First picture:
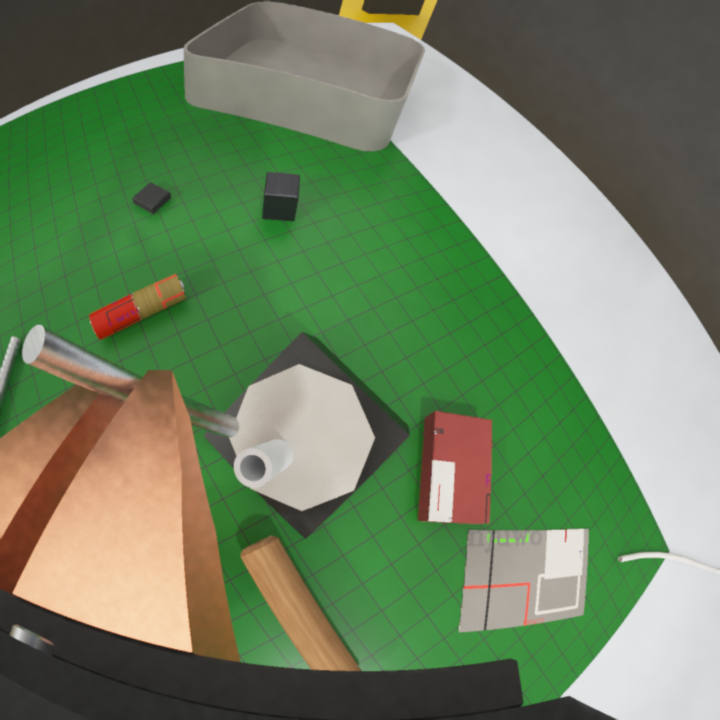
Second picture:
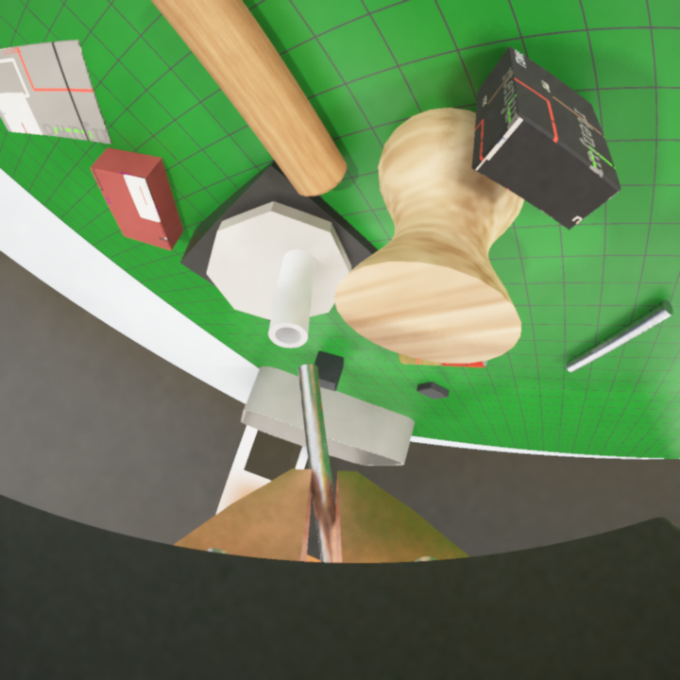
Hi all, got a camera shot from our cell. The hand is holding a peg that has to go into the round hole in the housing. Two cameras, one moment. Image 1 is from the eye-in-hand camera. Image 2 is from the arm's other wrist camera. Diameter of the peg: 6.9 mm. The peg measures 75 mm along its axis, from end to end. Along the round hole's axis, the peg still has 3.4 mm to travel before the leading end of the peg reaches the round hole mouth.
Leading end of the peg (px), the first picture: (229, 427)
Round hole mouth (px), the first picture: (252, 468)
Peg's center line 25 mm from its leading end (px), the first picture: (185, 410)
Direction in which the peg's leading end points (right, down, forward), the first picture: [0.18, 0.33, 0.93]
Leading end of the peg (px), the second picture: (307, 368)
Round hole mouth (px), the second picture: (288, 335)
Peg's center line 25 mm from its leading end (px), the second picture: (315, 438)
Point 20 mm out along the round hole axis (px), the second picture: (281, 387)
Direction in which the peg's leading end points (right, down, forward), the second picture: [-0.14, -0.88, 0.45]
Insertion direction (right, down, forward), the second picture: [0.02, -0.77, 0.64]
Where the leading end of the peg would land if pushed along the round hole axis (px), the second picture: (308, 360)
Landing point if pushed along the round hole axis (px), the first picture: (233, 426)
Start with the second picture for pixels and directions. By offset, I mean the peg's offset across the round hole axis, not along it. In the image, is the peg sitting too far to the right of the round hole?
Yes
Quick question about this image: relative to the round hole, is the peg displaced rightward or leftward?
It's displaced rightward.
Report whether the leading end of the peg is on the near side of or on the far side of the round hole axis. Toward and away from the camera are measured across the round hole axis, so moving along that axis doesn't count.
Far side
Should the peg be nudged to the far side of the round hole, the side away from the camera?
No
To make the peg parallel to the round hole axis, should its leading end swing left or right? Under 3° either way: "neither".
Right
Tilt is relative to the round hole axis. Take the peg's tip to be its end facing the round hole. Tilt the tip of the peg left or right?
Right
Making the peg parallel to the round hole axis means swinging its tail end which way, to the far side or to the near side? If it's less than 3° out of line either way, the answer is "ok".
Near side
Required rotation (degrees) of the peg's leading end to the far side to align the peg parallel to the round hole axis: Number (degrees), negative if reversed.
+11
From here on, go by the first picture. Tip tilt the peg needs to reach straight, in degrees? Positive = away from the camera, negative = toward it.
+5°
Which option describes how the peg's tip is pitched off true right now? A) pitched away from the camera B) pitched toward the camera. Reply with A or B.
B
